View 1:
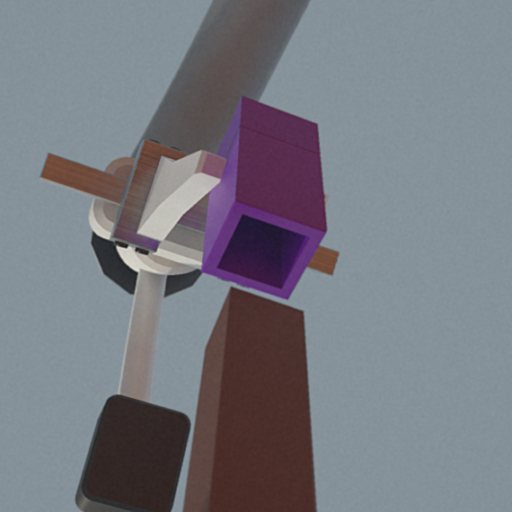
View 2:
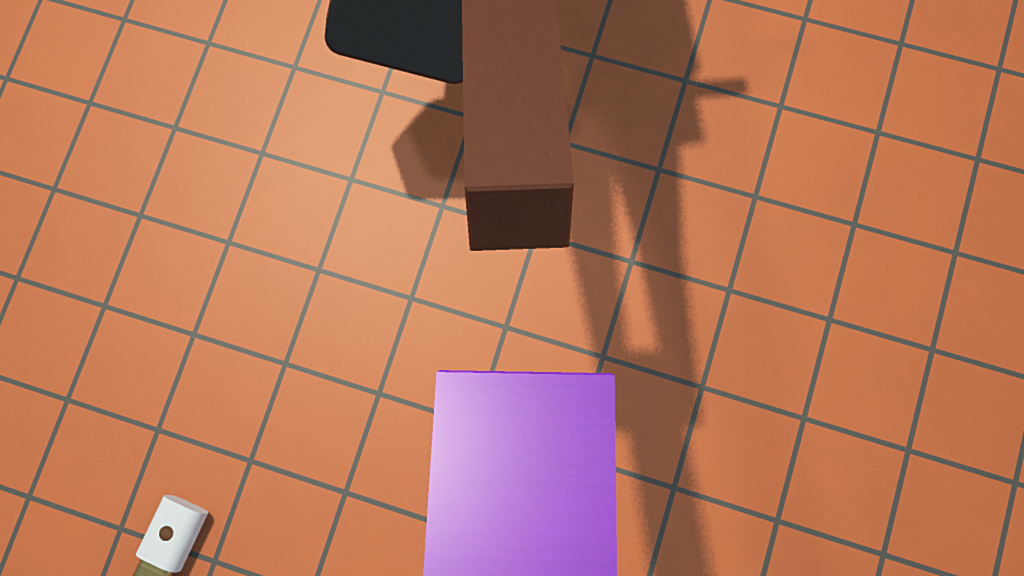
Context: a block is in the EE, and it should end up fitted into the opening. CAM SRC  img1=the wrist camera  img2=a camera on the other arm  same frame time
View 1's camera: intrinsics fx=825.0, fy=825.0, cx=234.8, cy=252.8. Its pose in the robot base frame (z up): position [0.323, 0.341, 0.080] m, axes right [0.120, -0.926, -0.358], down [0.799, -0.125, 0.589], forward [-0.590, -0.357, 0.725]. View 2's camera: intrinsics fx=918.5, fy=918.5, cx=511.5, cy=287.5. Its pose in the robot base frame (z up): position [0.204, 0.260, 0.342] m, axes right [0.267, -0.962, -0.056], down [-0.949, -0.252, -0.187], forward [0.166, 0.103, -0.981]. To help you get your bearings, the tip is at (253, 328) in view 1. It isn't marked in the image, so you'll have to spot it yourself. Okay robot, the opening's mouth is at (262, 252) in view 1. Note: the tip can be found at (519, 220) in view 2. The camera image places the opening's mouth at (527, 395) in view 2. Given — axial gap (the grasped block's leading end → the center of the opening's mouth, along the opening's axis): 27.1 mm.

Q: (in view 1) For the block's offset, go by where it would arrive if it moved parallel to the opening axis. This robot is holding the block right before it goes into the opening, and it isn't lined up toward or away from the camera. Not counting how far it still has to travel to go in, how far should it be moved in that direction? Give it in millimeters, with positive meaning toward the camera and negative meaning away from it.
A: -1.1 mm
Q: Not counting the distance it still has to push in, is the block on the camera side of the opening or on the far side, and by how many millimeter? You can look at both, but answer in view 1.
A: On the camera side, 1.1 mm.
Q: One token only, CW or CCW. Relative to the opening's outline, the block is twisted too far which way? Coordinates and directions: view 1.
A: CCW
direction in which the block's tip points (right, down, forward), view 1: [0.04, -0.44, 0.90]
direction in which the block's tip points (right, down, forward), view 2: [0.04, 0.84, -0.55]
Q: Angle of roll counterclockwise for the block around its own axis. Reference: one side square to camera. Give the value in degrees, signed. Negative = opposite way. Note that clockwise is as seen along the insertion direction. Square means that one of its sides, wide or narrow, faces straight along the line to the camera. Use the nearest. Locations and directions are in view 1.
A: -18
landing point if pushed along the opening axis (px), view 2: (514, 396)
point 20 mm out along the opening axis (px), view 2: (530, 262)
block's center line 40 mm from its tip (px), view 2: (509, 36)
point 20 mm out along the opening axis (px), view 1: (261, 309)
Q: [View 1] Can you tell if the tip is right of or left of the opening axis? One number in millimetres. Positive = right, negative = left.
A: -1.5
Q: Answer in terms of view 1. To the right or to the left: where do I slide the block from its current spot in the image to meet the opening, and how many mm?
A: To the right, 1.5 mm
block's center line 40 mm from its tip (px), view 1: (248, 458)
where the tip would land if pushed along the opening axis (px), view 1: (256, 248)
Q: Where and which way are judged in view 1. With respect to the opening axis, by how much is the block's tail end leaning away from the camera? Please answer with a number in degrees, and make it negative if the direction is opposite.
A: -11
